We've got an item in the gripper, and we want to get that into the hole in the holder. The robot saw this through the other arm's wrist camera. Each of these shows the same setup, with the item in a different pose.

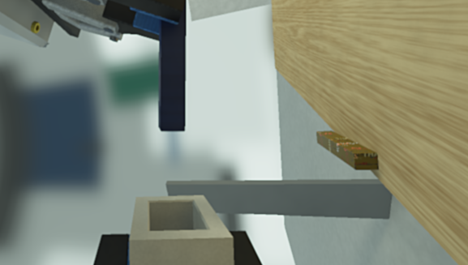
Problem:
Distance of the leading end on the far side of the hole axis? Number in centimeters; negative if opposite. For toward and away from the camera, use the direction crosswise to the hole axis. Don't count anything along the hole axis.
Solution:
0.9
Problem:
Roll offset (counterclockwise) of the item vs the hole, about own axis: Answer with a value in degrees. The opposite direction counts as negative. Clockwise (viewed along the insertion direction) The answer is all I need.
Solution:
0
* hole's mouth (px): (174, 212)

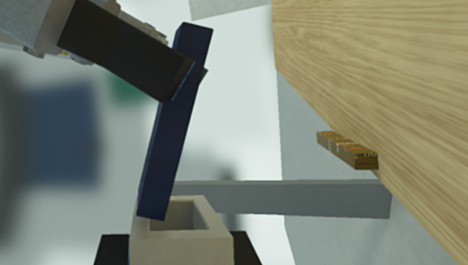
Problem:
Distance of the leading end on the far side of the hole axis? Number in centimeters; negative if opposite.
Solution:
0.0
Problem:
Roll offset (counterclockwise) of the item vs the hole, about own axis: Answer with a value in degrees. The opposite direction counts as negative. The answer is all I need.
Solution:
1
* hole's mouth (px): (174, 212)

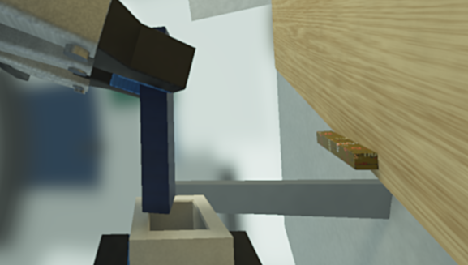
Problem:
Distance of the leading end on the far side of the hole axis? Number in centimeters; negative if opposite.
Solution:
0.2
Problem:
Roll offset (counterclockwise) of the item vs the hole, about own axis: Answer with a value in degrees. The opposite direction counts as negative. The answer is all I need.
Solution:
-13
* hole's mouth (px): (174, 212)

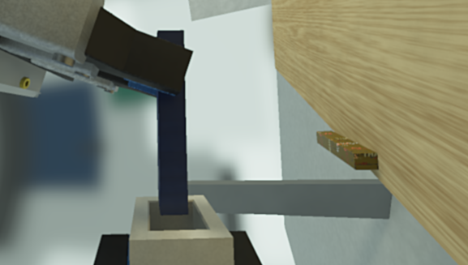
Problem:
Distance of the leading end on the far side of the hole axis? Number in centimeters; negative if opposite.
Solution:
0.2
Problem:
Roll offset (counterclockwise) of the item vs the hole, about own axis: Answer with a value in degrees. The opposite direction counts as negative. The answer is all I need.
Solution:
0
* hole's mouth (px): (174, 212)

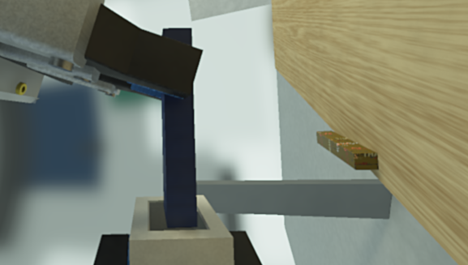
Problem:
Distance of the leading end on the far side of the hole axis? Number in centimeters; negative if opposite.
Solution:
-0.3
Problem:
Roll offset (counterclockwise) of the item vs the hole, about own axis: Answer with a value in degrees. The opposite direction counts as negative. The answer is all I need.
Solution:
0
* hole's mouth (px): (174, 212)

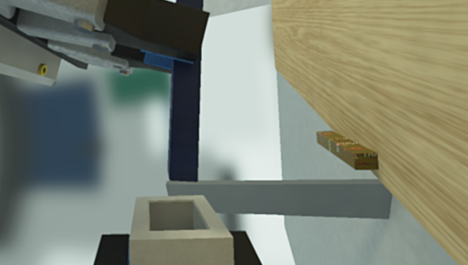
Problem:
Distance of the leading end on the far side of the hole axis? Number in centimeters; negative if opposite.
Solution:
0.0
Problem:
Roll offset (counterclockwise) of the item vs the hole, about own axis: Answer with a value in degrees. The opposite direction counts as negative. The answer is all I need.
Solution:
-3
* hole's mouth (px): (174, 212)
